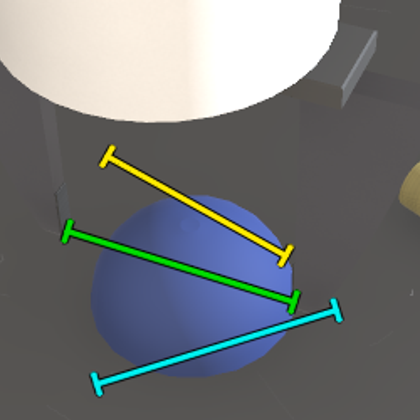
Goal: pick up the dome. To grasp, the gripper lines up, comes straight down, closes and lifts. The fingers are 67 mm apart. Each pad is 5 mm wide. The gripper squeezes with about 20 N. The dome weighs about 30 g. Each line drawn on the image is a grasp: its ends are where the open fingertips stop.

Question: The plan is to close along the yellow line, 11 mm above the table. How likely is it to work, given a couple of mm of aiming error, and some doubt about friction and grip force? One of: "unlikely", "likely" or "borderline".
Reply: unlikely
